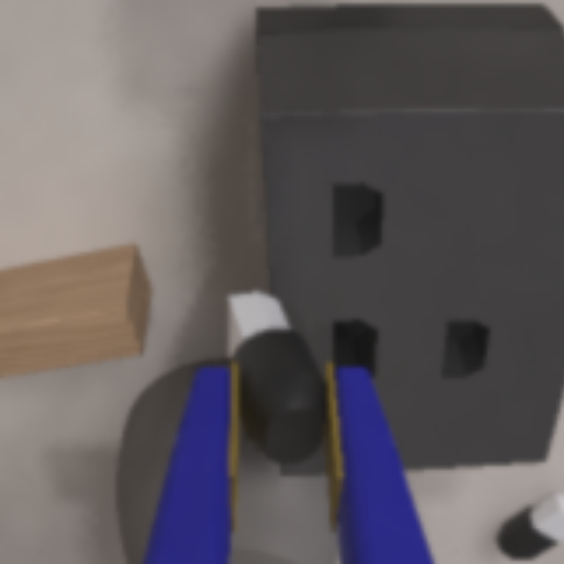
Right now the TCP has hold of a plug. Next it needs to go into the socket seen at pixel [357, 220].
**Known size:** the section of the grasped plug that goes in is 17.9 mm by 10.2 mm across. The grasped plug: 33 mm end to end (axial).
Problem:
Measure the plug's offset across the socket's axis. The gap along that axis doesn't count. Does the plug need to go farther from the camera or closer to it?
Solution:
Closer to the camera, by 18.6 mm.

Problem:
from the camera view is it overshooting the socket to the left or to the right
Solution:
to the left

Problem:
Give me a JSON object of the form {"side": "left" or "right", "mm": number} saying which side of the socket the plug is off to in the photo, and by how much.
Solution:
{"side": "left", "mm": 23.4}

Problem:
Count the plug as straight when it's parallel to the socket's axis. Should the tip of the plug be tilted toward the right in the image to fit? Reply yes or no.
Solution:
yes

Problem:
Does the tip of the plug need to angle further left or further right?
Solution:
Further right
